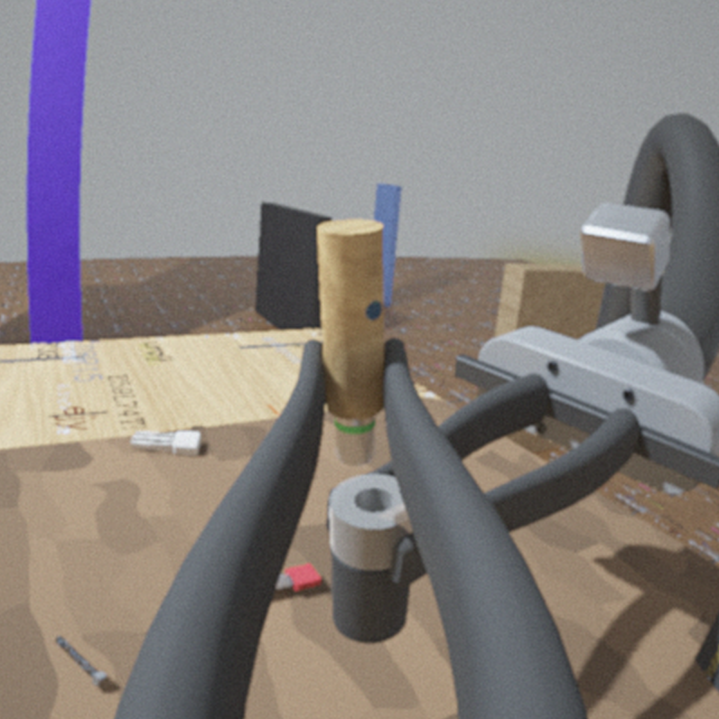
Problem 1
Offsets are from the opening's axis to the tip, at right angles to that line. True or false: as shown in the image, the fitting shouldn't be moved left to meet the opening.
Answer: True

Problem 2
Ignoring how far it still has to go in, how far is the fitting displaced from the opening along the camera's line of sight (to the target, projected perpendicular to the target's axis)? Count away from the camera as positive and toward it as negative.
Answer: -5.7 mm
